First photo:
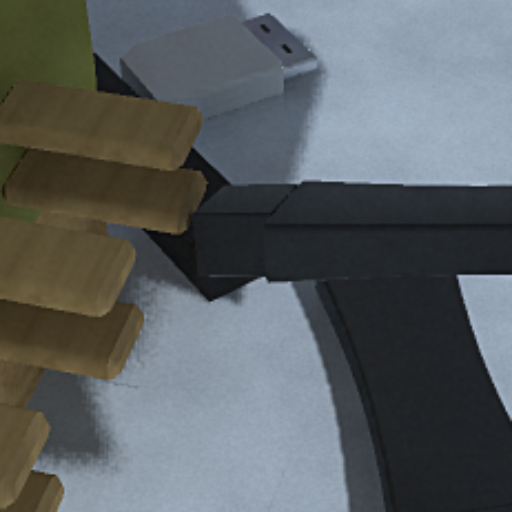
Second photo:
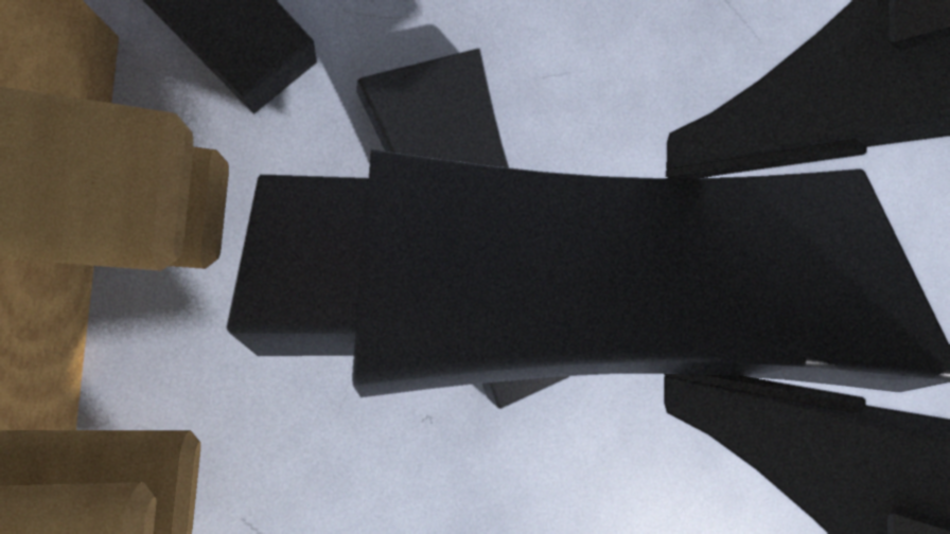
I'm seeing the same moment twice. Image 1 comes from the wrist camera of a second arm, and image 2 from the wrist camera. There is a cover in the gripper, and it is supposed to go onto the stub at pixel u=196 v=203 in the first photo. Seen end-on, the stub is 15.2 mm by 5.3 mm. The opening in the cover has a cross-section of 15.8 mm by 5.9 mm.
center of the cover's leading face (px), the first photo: [211, 229]
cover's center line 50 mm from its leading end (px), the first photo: [497, 228]
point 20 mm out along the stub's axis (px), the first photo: [303, 221]
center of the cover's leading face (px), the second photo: [257, 265]
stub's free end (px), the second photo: [222, 210]
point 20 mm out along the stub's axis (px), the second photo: [381, 227]
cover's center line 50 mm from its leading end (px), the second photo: [632, 271]
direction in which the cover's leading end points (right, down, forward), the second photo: [-1.00, -0.02, -0.09]
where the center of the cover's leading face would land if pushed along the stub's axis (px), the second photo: [216, 261]
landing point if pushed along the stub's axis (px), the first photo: [185, 224]

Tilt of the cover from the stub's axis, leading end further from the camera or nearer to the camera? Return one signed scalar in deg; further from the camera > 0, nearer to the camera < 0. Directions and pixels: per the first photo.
3

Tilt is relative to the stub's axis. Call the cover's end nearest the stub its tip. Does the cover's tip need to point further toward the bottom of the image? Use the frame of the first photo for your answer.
No

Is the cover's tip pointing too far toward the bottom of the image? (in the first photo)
Yes

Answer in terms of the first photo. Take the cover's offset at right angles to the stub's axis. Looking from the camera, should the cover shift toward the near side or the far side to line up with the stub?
Far side

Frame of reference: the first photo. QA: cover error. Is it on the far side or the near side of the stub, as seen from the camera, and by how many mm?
Near side, 5.2 mm

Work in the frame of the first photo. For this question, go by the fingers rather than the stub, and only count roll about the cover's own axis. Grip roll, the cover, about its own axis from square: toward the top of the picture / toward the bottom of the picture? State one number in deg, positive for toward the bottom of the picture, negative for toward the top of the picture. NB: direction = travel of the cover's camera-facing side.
-25

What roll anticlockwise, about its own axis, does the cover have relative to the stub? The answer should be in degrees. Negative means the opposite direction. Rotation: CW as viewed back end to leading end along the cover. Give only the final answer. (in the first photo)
-25

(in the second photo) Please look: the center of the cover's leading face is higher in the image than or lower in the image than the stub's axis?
lower

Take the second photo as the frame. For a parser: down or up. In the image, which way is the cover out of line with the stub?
down
